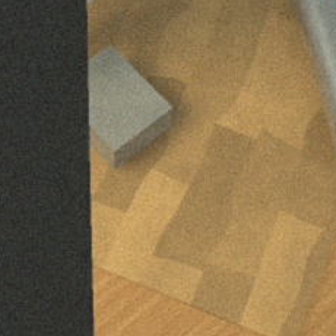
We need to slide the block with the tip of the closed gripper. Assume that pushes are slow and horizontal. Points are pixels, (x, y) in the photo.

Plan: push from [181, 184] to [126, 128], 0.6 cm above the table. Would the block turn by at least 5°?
No
